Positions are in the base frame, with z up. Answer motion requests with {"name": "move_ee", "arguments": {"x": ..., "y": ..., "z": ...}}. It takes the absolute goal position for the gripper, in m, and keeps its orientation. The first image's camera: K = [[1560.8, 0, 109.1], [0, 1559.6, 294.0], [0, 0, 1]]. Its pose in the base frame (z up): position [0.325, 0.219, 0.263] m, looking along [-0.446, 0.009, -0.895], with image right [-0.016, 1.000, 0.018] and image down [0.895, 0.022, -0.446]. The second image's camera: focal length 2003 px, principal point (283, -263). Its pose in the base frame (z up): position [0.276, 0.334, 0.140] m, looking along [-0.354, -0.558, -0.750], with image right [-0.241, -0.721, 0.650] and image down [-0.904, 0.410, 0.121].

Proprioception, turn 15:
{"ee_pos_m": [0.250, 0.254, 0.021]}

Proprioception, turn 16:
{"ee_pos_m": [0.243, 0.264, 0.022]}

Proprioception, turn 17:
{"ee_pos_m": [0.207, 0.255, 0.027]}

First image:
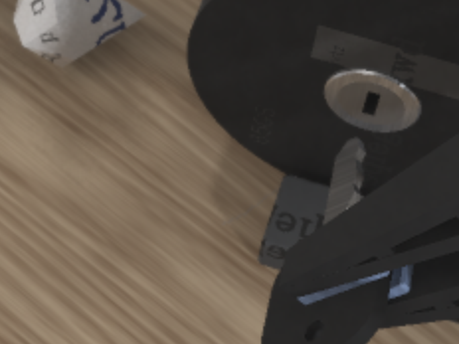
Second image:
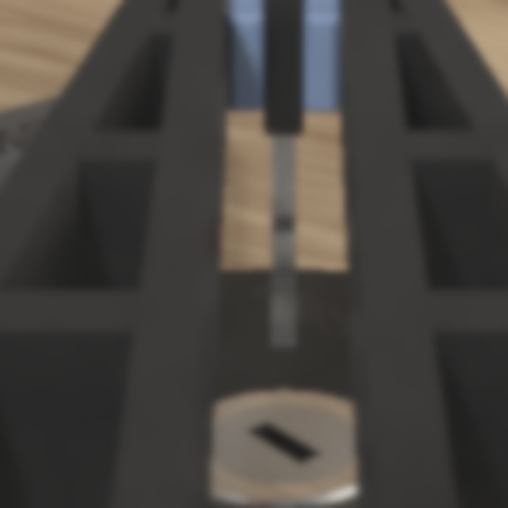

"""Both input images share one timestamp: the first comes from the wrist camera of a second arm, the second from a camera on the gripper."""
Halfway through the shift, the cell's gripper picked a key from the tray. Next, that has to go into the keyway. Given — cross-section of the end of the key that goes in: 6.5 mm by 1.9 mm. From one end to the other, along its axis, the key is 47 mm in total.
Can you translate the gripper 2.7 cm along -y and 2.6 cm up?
{"name": "move_ee", "arguments": {"x": 0.207, "y": 0.228, "z": 0.053}}
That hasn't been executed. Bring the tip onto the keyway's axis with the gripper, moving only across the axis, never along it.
{"name": "move_ee", "arguments": {"x": 0.207, "y": 0.256, "z": 0.028}}
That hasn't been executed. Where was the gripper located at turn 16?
[0.243, 0.264, 0.022]
